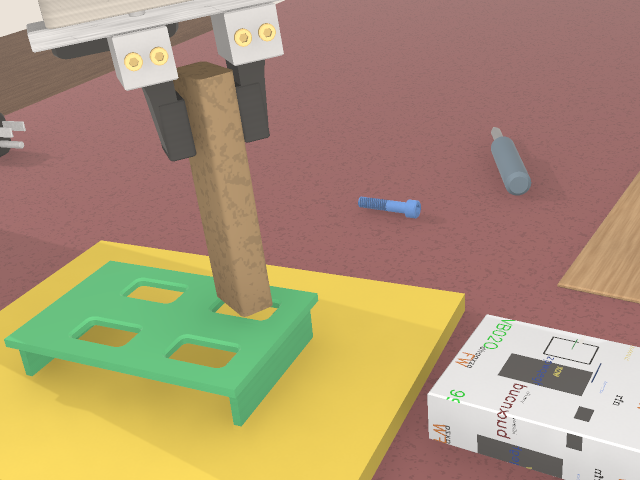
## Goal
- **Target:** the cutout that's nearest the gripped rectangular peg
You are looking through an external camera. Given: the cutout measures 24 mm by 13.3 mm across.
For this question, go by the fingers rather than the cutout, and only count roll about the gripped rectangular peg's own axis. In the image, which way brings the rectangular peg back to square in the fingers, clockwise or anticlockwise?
clockwise
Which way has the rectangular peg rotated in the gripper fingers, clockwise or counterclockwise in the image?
Counterclockwise
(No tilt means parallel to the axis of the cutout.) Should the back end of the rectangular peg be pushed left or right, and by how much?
Right, 2°
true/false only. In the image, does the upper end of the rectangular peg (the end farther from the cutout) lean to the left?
true
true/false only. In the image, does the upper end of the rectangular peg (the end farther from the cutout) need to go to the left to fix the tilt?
false
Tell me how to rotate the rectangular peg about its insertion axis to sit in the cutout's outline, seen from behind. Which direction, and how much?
Counterclockwise, 33 degrees
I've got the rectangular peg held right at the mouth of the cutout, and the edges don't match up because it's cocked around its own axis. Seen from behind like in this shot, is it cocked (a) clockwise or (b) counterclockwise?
a
